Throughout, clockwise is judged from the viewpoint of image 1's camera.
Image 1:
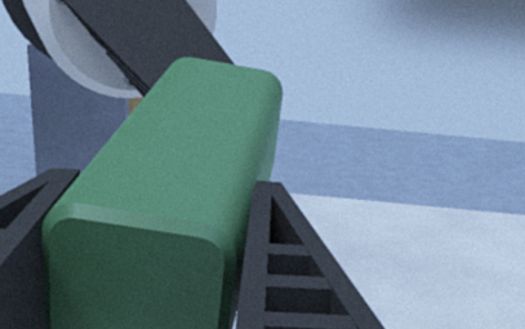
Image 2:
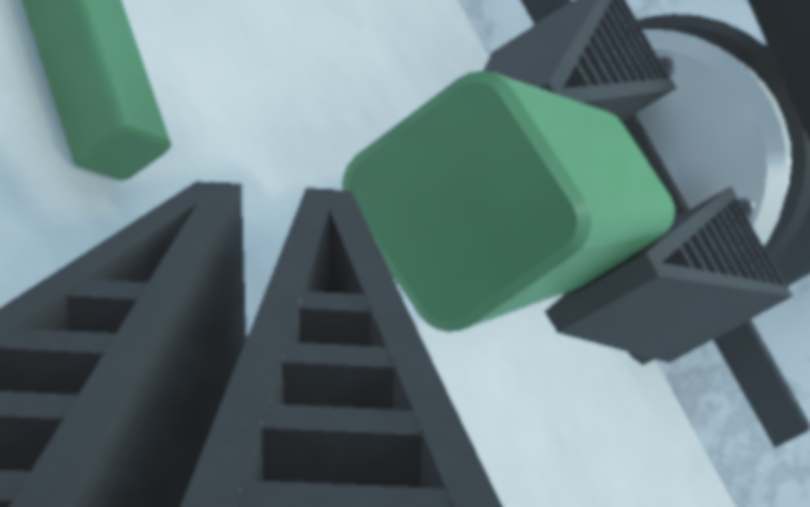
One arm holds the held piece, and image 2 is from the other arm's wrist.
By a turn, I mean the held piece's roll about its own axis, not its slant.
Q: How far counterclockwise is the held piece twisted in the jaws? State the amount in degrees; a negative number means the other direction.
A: -4
